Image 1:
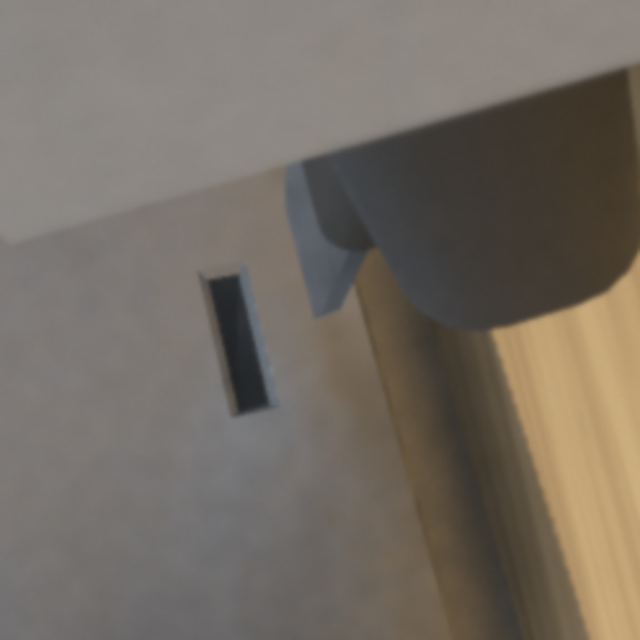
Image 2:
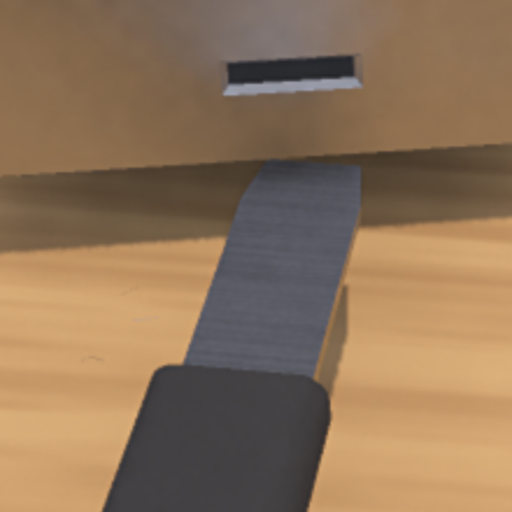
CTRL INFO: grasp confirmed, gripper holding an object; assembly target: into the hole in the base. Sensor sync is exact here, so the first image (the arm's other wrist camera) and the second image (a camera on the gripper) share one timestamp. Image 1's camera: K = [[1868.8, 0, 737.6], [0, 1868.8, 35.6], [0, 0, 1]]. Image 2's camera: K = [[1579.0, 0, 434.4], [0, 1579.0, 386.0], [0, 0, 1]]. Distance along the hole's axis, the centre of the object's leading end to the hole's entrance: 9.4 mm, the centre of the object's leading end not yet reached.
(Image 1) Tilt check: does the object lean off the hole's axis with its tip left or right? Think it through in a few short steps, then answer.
Tip at (304, 262)
20 mm back along its center line: (326, 205)
If it were straight, that would be at (312, 152)
The difference has a component of 15.4 px right
At about 11.2 px/mm, that's 15.4 / 11.2 = 1.4 mm
Its back end leans asin(1.4 / 20) = 4° that way, so its tip points left
So: Left
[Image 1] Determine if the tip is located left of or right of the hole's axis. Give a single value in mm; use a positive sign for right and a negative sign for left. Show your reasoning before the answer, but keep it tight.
Tip at (304, 262), hole at (238, 337)
Gap along the axis ≈ 9.4 mm
Pushed straight in, it lands at (300, 308)
Its miss has a component of 60.7 px right
Scale that way ≈ 9.98 px/mm
Offset = 60.7 / 9.98 = 6.1 mm
So: 6.1
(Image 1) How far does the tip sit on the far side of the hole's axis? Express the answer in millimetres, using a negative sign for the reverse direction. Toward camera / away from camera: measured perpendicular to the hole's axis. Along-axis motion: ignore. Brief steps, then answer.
Image 1: tip at (304, 262), hole at (238, 337)
Image 2: tip at (314, 165), hole at (292, 74)
Let g be the gap along the axis, d the offset away from image 1's camera, and s the offset to the right in image 1
s ≈ 6.1 mm
In image 1 it looks 7.3 mm out along the axis: 0.47 g + 0.88 d - 0.03 s = 7.3
In image 2 it looks 1.5 mm across the axis (right is positive): 0.96 d - 0.3 s = 1.5
Solving: g = 9.4 mm, d = 3.5 mm
So: 3.5
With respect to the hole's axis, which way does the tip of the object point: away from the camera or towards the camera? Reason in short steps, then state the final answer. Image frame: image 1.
Tip at (304, 262)
20 mm back along its center line: (326, 205)
If it were straight, that would be at (312, 152)
The difference has a component of 48.0 px towards the camera
At about 9.22 px/mm, that's 48.0 / 9.22 = 5.2 mm
Its back end leans asin(5.2 / 20) = 15° that way, so its tip points away from the camera
So: Away
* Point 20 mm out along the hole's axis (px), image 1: (241, 235)
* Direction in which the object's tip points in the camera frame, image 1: [-0.30, 0.37, 0.88]
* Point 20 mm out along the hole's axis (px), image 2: (303, 179)
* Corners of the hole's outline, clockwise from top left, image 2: (226, 67), (355, 60), (355, 81), (228, 89)
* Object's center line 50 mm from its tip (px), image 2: (216, 479)
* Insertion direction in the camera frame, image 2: [-0.13, -0.72, 0.68]
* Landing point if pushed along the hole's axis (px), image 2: (308, 118)
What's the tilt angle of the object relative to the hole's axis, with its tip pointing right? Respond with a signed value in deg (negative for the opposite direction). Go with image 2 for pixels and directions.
16
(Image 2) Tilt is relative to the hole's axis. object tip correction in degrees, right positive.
-16
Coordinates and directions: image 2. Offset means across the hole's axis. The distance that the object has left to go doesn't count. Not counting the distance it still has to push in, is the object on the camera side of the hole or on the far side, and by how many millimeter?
On the far side, 6.8 mm.
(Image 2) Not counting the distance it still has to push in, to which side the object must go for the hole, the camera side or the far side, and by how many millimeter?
To the camera side, 6.8 mm.
